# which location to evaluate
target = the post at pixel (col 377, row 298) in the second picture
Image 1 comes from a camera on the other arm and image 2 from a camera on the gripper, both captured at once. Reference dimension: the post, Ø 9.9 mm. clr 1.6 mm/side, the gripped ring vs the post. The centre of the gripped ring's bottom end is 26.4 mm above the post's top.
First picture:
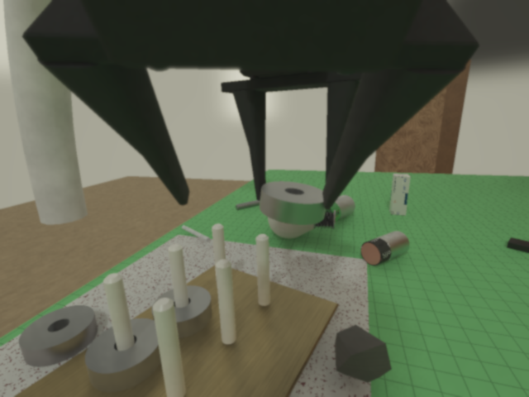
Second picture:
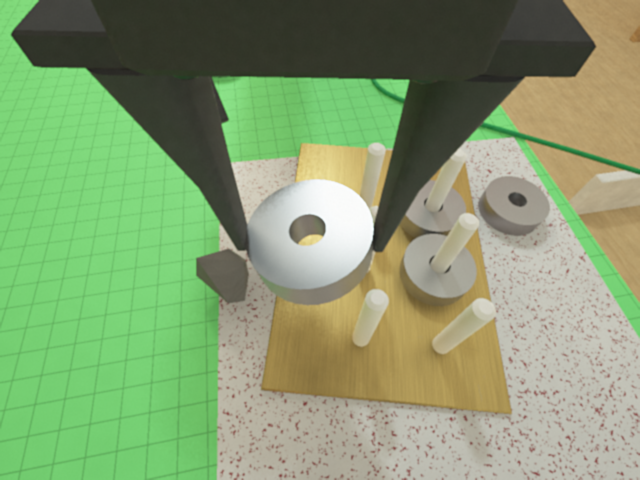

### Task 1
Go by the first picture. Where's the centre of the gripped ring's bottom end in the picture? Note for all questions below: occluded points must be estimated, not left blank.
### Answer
x=291, y=210
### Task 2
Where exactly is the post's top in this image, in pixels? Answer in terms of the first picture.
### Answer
x=262, y=235
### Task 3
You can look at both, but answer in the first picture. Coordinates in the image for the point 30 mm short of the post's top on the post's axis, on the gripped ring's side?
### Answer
x=261, y=198
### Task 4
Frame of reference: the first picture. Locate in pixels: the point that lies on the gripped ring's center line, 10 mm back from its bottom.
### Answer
x=293, y=196
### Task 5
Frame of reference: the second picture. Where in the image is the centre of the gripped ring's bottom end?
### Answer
x=313, y=249
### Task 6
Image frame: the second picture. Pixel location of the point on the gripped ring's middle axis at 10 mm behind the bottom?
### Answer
x=309, y=235
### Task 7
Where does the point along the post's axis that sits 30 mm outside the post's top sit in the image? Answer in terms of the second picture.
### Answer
x=391, y=265
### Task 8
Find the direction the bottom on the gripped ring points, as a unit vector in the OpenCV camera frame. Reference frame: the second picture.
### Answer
[0.13, 0.52, 0.84]
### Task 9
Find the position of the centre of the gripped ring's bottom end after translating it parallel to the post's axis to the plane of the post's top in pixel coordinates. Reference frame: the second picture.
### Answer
x=313, y=279
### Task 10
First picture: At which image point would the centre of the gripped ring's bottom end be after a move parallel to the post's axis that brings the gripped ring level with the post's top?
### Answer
x=291, y=246
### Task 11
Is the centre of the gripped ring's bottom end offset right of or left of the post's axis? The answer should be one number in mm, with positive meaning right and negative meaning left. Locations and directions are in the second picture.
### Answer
-28.7
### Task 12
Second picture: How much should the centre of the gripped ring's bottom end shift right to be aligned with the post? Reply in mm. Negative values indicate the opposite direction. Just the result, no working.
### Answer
28.7
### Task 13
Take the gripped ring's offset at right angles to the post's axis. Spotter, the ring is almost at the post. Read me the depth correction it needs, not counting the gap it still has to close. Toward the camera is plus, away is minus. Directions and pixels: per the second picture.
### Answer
+2.0 mm
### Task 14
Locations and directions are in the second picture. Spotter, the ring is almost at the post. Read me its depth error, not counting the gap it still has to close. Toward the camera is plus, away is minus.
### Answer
-2.0 mm
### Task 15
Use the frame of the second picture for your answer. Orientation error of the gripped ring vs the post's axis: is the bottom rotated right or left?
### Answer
right
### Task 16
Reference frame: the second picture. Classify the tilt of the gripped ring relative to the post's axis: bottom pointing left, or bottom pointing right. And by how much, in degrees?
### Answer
9° right
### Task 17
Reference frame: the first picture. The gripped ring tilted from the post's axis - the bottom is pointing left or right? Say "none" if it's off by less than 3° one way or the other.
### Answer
left
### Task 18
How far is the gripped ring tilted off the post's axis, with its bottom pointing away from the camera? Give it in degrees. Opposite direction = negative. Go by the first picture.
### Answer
4
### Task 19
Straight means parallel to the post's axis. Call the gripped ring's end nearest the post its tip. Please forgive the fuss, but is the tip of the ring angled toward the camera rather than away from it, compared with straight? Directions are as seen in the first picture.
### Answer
No
